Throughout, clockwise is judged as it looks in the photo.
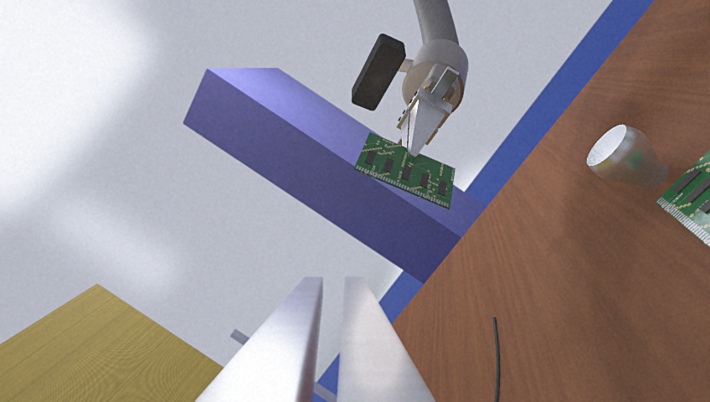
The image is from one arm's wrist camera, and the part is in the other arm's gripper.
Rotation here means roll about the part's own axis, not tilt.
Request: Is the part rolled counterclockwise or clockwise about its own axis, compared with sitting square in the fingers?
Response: counterclockwise
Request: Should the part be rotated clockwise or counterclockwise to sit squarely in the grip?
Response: clockwise
